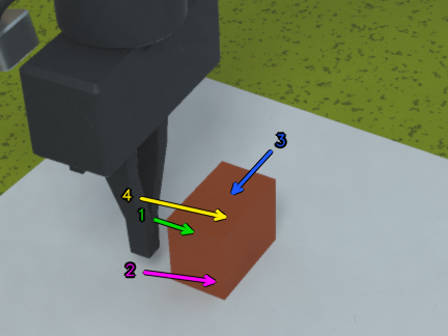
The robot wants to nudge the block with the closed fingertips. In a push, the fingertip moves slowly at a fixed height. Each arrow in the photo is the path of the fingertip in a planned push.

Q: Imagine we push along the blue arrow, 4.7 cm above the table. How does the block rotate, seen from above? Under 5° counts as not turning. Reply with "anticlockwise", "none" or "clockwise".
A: none
